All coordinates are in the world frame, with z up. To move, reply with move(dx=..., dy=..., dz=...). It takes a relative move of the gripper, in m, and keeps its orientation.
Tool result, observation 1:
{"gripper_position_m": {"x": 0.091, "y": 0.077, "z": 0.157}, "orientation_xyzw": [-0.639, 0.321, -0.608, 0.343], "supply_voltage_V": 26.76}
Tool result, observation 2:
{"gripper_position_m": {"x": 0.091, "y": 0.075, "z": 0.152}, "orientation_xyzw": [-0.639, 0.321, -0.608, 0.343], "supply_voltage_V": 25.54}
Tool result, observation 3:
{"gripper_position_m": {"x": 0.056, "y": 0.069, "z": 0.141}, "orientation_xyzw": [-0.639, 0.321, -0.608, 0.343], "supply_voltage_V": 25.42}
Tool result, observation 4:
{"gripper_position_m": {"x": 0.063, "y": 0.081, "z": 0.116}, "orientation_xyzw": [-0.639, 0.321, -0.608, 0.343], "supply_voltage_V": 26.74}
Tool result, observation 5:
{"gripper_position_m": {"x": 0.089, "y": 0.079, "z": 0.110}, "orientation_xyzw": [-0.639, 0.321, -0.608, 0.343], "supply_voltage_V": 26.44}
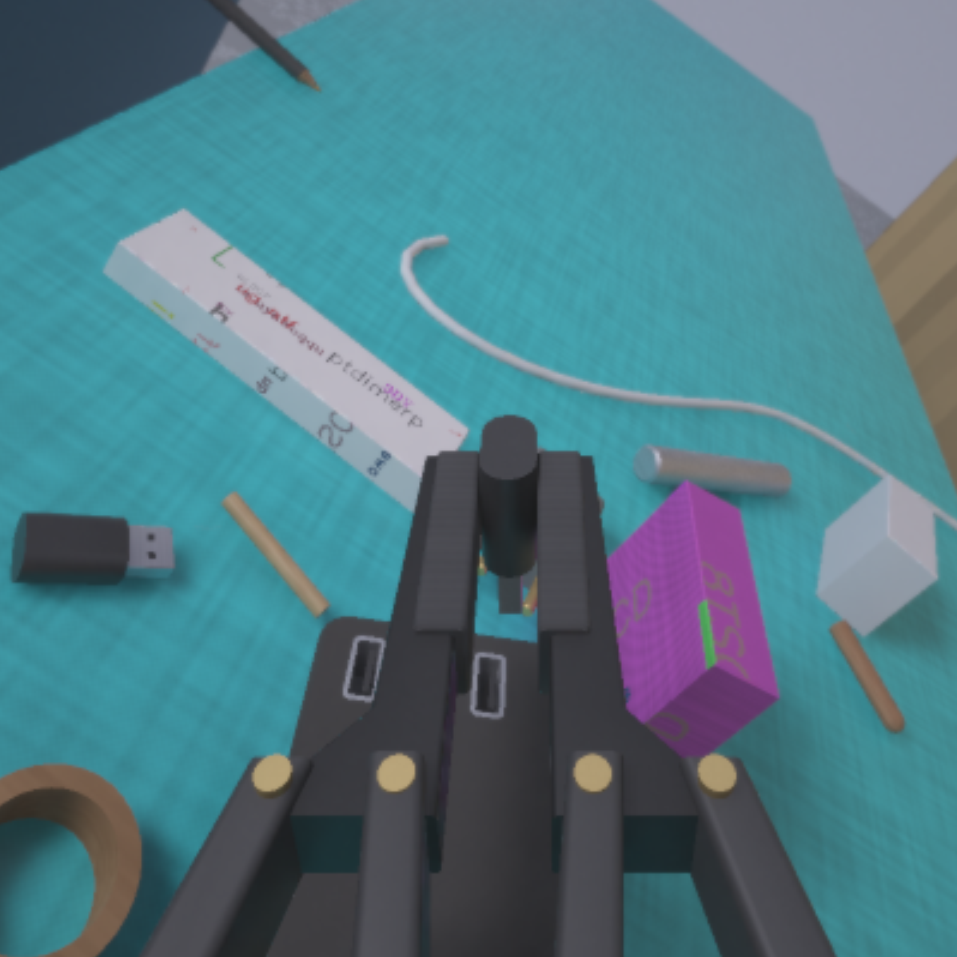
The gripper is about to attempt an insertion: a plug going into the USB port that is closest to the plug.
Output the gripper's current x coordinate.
0.089 m
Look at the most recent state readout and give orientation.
[-0.639, 0.321, -0.608, 0.343]
